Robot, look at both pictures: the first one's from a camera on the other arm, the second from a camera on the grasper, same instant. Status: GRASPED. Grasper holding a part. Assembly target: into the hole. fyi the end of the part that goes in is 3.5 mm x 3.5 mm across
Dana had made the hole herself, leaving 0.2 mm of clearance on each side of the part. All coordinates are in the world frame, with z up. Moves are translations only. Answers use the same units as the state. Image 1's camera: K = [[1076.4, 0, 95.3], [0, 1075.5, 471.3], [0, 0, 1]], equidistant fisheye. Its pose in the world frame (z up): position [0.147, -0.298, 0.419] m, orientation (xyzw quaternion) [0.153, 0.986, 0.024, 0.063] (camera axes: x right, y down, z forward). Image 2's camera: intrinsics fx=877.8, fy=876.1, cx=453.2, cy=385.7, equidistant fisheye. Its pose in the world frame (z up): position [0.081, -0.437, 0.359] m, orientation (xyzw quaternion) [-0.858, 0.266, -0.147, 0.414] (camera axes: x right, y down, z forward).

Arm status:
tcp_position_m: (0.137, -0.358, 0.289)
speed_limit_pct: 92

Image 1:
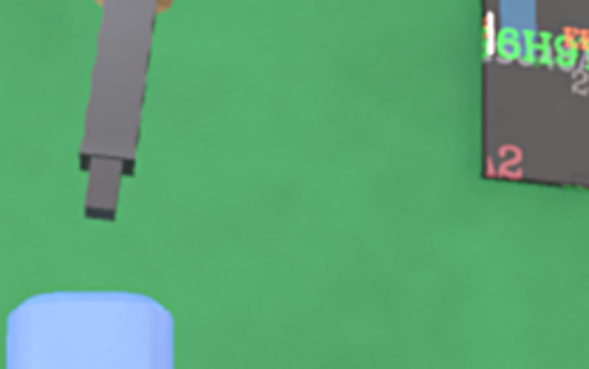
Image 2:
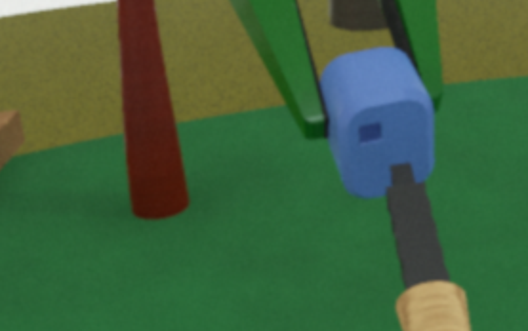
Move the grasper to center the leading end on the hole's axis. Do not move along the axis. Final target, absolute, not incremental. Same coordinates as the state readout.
(0.135, -0.357, 0.289)
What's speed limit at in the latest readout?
92%
